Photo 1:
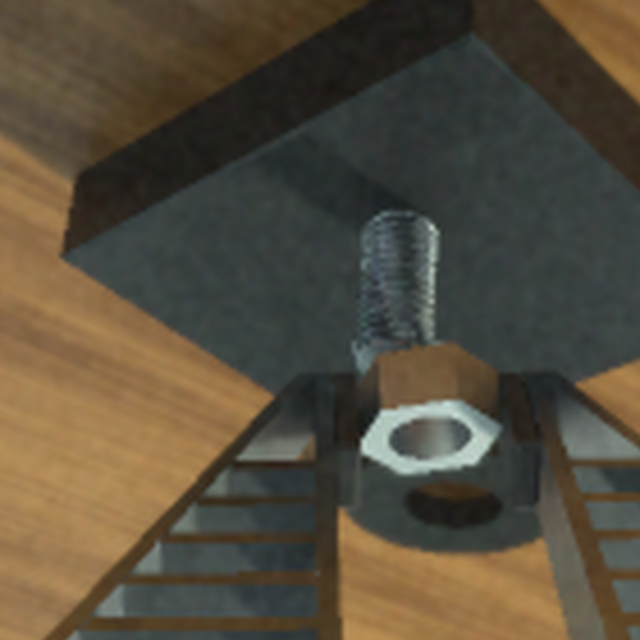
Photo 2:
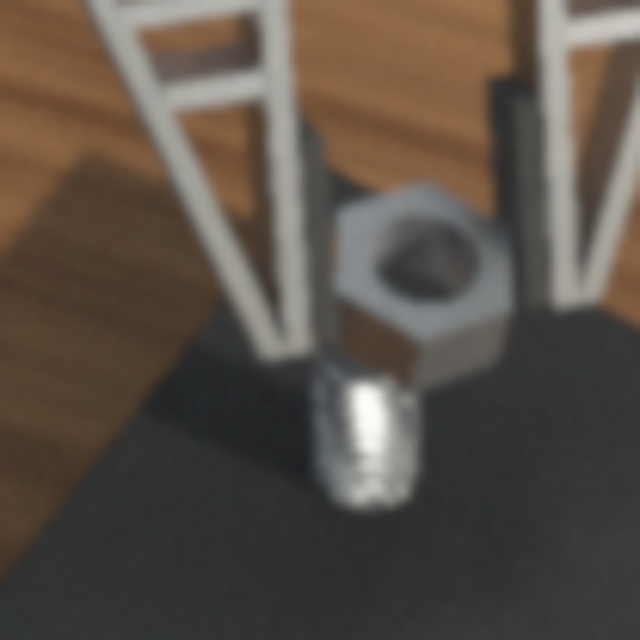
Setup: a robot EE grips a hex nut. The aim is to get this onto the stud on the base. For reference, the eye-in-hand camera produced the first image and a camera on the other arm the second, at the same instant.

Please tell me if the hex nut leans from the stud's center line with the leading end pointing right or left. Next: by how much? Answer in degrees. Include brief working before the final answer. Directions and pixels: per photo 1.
Leading end at (424, 380)
10 mm back along its center line: (432, 466)
If it were straight, that would be at (419, 467)
The difference has a component of 13.1 px right
At about 10.25 px/mm, that's 13.1 / 10.25 = 1.3 mm
Its rear end leans asin(1.3 / 10) = 7° that way, so its leading end points left
Answer: left, 7°
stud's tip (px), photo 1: (391, 364)
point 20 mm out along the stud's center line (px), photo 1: (379, 541)
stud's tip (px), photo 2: (368, 342)
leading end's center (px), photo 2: (411, 315)
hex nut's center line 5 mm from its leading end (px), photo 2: (421, 274)
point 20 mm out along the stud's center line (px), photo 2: (372, 181)
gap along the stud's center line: 1.8 mm
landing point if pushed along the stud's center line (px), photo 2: (411, 329)
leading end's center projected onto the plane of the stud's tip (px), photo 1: (425, 365)
